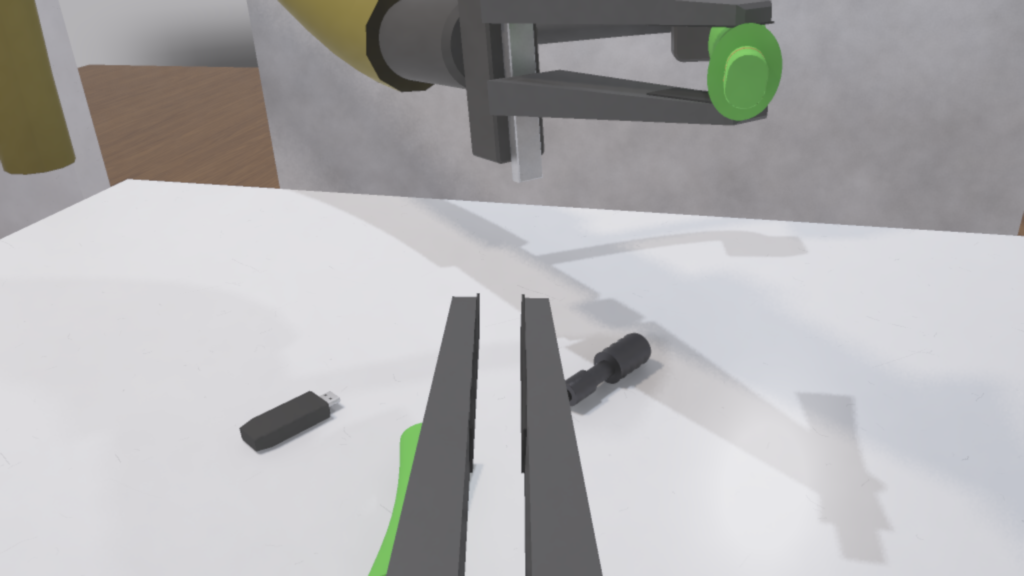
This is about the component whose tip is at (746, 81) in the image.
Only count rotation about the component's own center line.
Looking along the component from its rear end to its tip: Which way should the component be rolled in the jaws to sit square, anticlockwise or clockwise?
clockwise
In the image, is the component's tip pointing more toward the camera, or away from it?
toward
